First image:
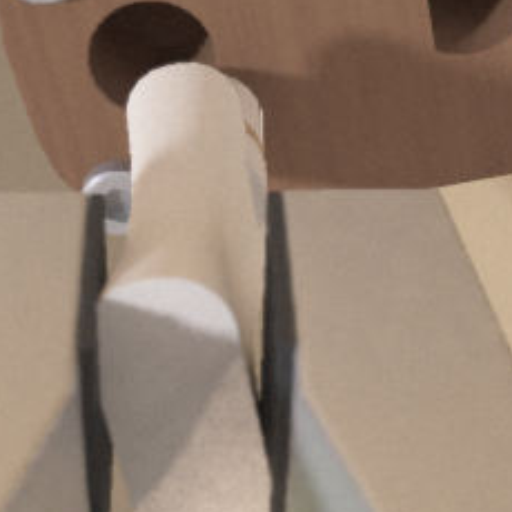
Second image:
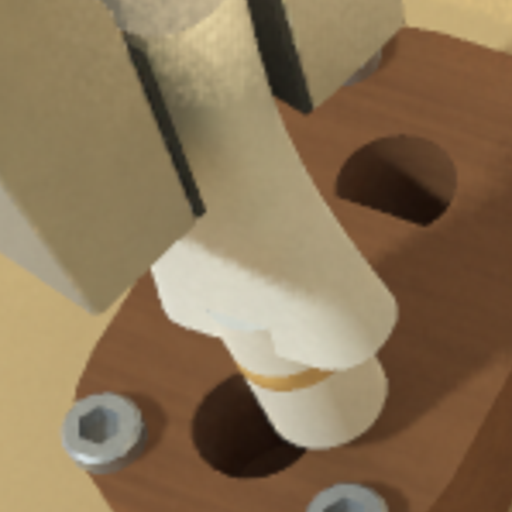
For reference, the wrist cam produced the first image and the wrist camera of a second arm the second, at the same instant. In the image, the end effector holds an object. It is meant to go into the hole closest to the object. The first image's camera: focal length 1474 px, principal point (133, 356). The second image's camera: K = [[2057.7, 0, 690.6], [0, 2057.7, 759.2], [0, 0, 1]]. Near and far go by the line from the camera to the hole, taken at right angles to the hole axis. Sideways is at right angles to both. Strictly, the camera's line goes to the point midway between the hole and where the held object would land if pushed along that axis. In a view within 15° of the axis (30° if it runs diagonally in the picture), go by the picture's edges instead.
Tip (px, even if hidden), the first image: (204, 125)
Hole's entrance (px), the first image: (151, 60)
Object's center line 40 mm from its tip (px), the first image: (187, 391)
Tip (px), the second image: (329, 401)
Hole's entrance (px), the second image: (255, 421)
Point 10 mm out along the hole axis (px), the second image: (222, 352)
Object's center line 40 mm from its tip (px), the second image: (123, 18)
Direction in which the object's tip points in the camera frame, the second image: [0.17, 0.45, 0.87]
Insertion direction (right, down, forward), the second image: [0.06, 0.38, 0.92]
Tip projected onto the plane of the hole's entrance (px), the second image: (335, 414)
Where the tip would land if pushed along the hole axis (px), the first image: (205, 113)
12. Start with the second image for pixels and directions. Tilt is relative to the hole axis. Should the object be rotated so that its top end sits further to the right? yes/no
yes
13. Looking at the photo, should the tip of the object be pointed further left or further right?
It should be pointed further left.
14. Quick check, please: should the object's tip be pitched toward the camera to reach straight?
No
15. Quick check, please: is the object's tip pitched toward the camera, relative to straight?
Yes
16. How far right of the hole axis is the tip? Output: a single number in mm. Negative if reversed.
+6.1
